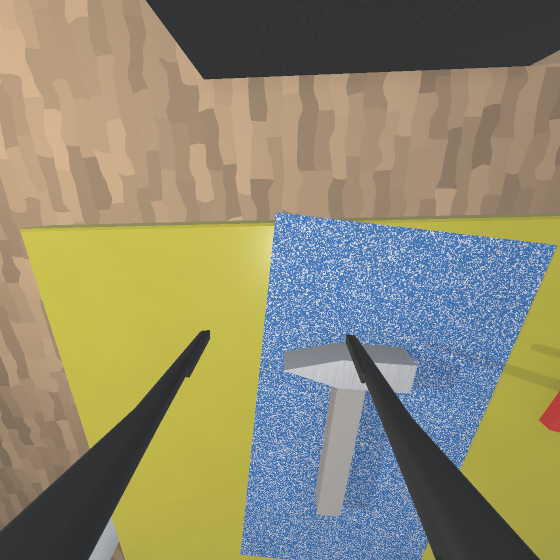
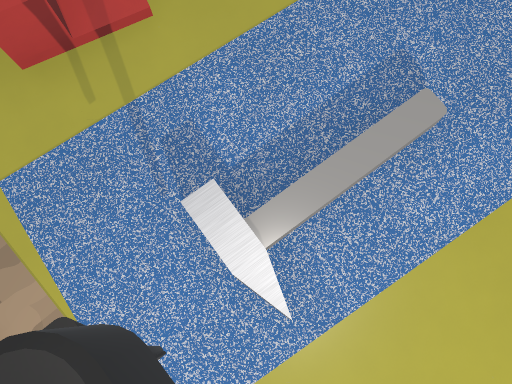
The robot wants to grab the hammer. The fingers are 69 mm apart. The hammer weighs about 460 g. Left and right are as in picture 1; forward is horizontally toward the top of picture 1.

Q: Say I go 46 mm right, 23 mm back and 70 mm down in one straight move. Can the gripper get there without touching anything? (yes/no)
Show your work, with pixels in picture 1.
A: Path of the gripper's tip: (277, 336) to (340, 317)
Height above the table: 82 mm to 12 mm
Nothing is in the way.
Answer: yes
